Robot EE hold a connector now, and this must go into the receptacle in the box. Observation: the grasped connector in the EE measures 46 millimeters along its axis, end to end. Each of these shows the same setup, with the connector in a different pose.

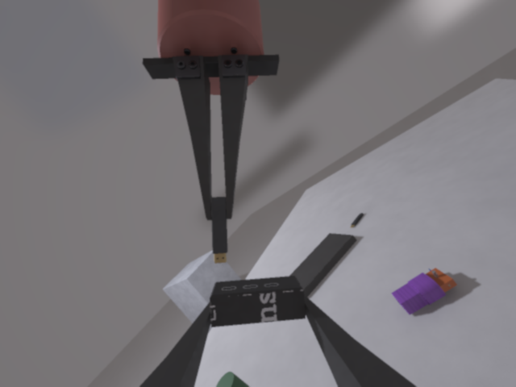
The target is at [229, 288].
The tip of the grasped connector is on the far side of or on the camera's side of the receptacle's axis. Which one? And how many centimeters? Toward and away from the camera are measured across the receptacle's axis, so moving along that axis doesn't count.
far side, 0.14 cm

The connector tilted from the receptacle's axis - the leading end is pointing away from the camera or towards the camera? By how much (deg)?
towards, 1°
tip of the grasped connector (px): [220, 262]

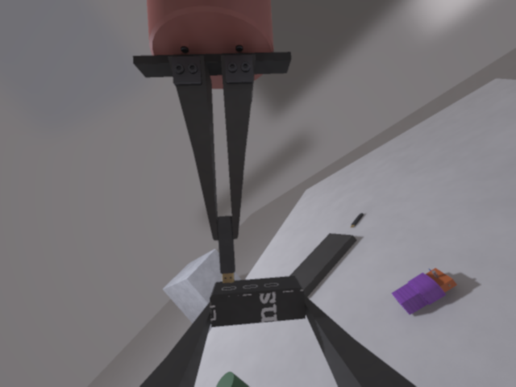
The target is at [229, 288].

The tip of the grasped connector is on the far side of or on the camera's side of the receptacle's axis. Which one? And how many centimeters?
far side, 0.02 cm

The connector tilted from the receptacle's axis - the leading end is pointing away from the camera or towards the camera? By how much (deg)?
0°
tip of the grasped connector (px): [228, 282]

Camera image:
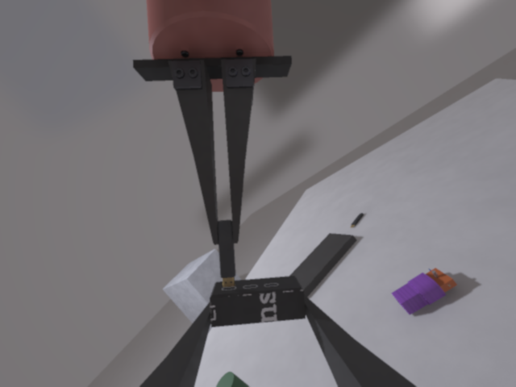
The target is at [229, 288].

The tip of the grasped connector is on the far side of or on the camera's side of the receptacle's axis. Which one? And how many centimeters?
0.00 cm

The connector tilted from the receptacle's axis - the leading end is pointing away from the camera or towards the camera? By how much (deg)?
0°
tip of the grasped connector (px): [228, 286]

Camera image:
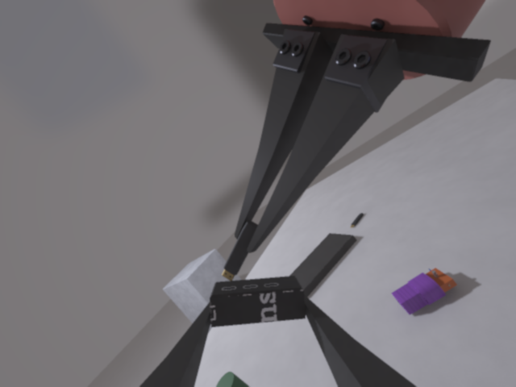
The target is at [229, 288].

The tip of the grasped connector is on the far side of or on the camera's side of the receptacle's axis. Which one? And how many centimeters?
far side, 0.09 cm

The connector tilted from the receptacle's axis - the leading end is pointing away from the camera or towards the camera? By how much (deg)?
away, 25°
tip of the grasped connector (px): [227, 277]

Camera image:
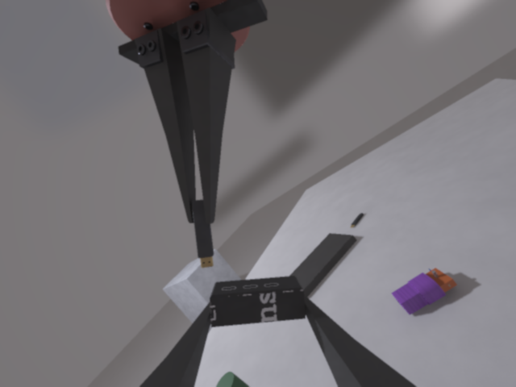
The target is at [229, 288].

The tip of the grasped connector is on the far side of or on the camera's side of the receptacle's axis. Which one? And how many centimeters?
camera's side, 0.03 cm

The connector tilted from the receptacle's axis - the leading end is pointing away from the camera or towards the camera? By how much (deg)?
towards, 2°
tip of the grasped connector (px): [207, 266]
